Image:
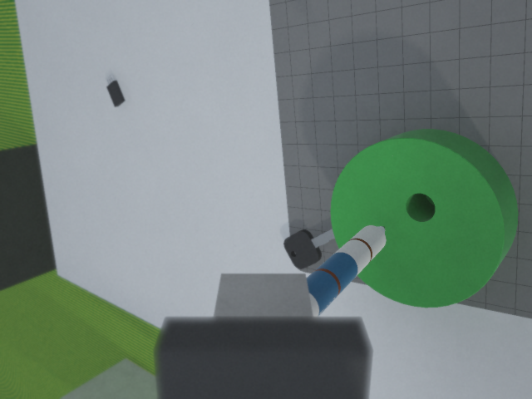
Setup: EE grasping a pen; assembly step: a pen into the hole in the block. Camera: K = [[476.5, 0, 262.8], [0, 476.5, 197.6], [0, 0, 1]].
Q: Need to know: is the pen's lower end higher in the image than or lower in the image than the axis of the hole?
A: lower

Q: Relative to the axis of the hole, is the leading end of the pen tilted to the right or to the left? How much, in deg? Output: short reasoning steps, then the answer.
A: Leading end at (383, 227)
50 mm back along its center line: (335, 274)
If it were straight, that would be at (323, 270)
The difference has a component of 12.6 px to the right
At about 2.69 px/mm, that's 12.6 / 2.69 = 4.7 mm
Its tail end leans asin(4.7 / 50) = 5° that way, so its leading end points to the left
Final answer: 5° left

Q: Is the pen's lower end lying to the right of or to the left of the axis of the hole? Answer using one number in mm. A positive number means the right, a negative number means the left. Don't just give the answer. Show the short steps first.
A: Leading end at (383, 227), hole at (420, 207)
Gap along the axis ≈ 24.4 mm
Pushed straight in, it lands at (406, 211)
Its miss has a component of 13.8 px to the left
Scale that way ≈ 2.18 px/mm
Offset = 13.8 / 2.18 = 6.3 mm
Final answer: -6.3
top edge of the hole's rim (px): (421, 193)
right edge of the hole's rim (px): (435, 210)
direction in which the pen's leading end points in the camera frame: [0.53, -0.27, 0.80]
